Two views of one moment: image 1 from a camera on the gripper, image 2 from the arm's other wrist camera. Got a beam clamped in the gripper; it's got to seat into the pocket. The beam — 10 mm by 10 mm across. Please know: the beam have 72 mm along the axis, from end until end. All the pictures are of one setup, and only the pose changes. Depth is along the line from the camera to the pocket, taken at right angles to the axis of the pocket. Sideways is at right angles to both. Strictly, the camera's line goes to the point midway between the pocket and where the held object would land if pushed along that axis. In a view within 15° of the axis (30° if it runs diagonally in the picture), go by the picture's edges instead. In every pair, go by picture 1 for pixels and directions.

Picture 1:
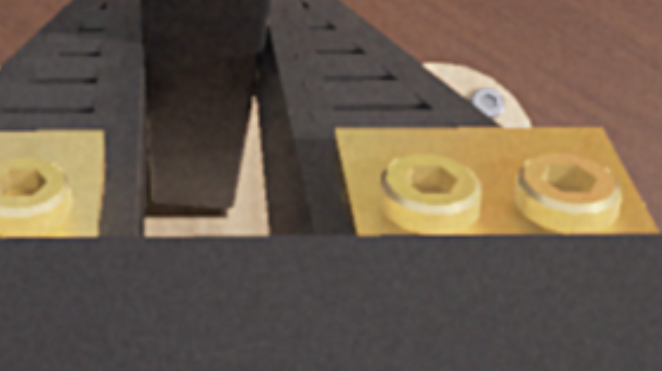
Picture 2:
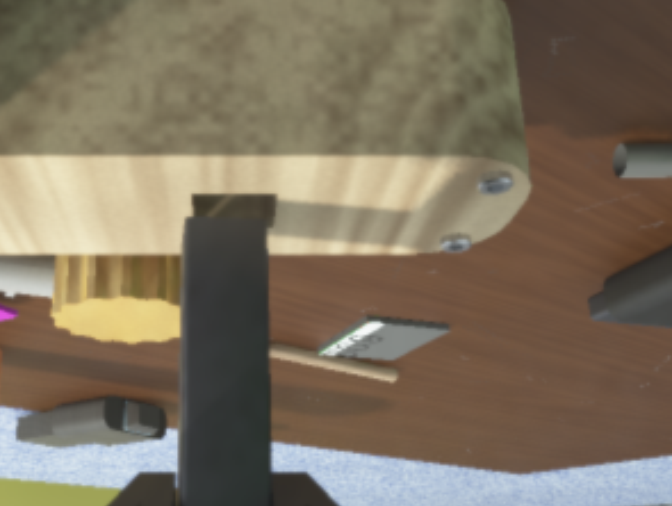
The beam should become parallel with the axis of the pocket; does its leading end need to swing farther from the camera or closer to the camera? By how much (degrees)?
0°
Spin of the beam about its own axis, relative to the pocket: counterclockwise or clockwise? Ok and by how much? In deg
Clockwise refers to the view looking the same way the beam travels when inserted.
5° clockwise
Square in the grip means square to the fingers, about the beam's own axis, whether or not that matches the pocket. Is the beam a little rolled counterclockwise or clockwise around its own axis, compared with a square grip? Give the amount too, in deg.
5° clockwise
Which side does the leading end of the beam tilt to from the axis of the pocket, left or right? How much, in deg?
0°
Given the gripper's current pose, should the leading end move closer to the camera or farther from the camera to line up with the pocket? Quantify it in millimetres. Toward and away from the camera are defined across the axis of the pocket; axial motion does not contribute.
0.7 mm closer
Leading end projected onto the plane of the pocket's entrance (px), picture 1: [195, 171]

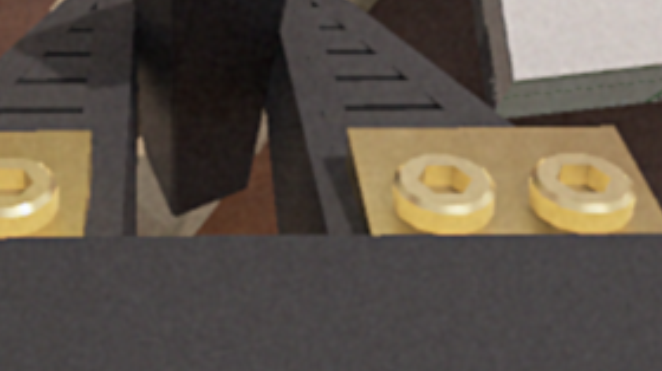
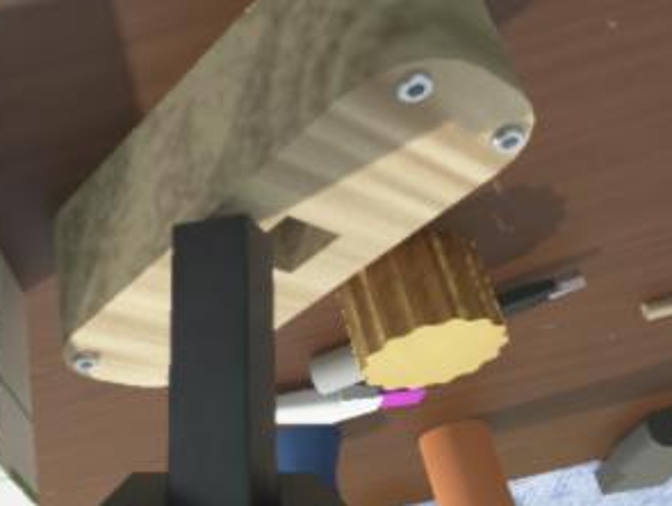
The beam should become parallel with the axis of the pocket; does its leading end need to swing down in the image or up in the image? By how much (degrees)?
12° up
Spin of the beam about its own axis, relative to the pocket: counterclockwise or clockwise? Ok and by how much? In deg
27° clockwise
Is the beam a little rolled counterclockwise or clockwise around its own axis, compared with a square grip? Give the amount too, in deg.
22° counterclockwise
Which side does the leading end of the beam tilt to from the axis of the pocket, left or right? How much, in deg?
10° left
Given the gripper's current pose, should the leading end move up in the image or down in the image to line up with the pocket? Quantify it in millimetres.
9.0 mm up
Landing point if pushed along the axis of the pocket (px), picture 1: [198, 166]

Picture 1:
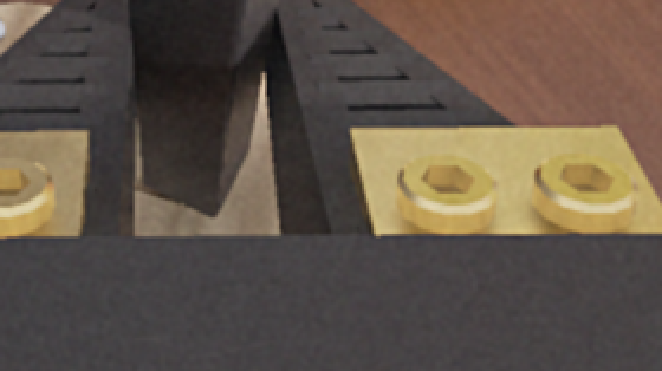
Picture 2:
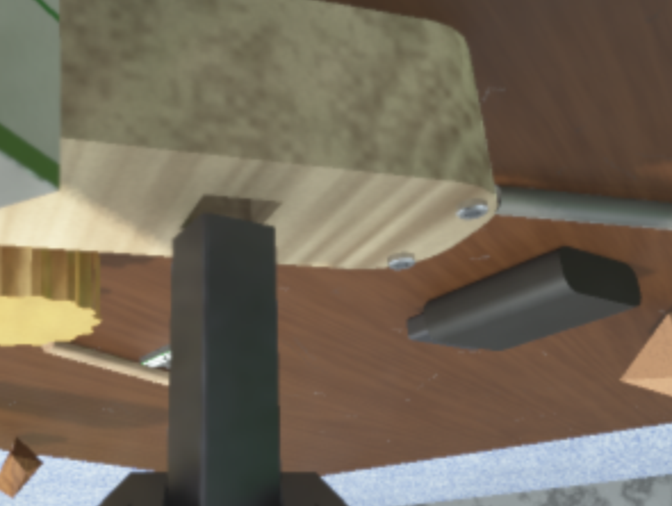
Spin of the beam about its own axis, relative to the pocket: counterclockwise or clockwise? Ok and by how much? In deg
8° clockwise
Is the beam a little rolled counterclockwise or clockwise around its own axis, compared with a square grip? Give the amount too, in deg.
27° clockwise
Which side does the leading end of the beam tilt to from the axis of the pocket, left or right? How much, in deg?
4° left
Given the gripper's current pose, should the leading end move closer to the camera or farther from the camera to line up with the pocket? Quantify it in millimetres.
1.2 mm farther
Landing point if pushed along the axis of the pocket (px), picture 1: [197, 171]

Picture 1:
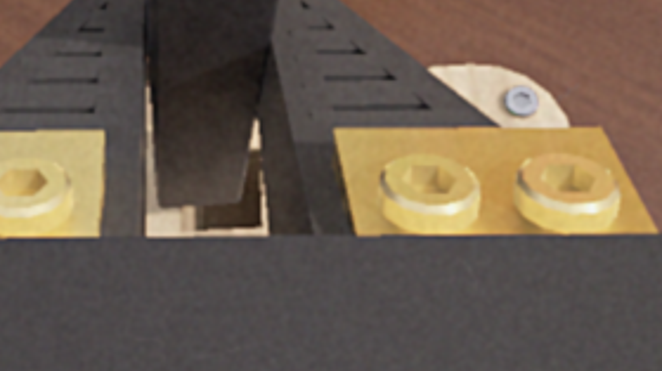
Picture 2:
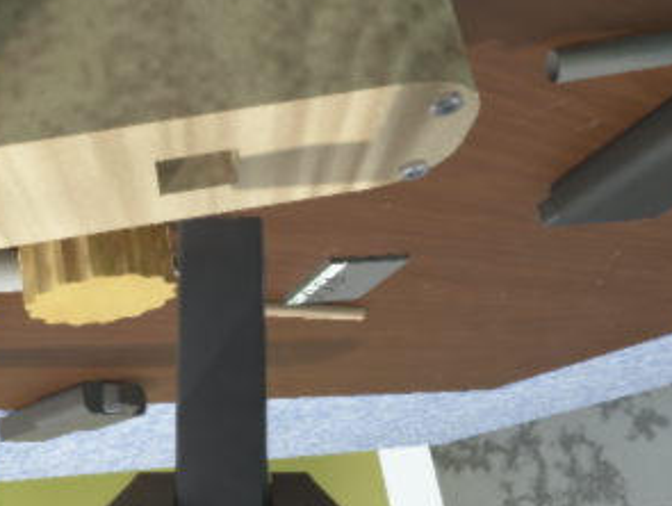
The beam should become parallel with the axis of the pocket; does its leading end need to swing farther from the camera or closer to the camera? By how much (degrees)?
6° closer
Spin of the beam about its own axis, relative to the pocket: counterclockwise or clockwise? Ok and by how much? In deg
4° counterclockwise
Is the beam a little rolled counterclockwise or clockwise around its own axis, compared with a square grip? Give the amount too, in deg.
4° counterclockwise
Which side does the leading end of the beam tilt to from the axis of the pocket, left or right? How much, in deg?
8° left
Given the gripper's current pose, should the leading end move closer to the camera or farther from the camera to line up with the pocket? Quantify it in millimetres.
1.3 mm closer
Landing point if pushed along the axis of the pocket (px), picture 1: [206, 185]
